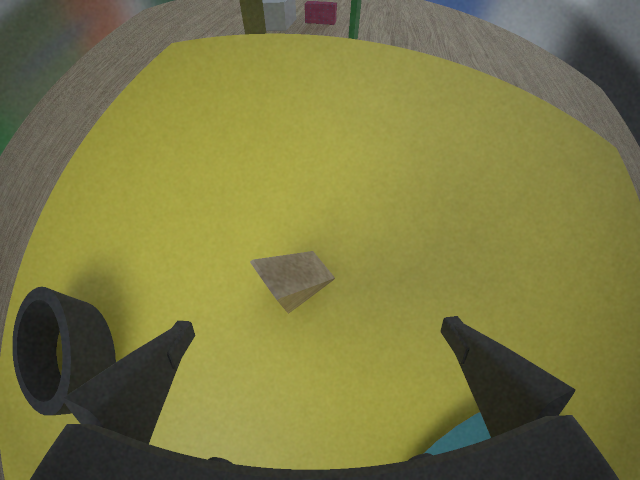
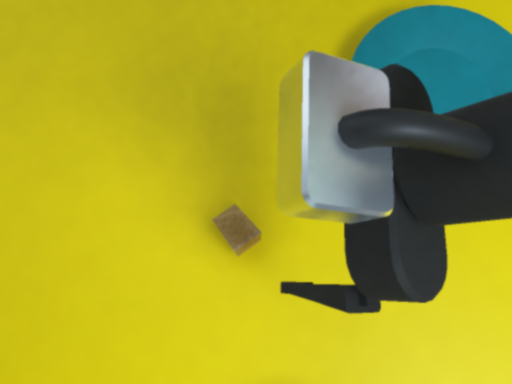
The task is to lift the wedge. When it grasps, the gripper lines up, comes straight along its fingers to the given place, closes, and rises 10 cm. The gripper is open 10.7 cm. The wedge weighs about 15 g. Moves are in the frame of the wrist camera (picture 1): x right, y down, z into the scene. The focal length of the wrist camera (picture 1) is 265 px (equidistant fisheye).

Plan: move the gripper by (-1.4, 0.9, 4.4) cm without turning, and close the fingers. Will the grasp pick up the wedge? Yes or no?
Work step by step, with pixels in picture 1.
Open fingertips: (207, 319) and (386, 319)
Their height above the table: 1.8 cm
Way in: clear.
Between the pads: nothing. They close 0.7 cm to the side of it.
Answer: No

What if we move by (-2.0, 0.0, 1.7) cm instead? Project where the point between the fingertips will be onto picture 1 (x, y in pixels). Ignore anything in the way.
(274, 320)

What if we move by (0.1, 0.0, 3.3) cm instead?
(319, 311)
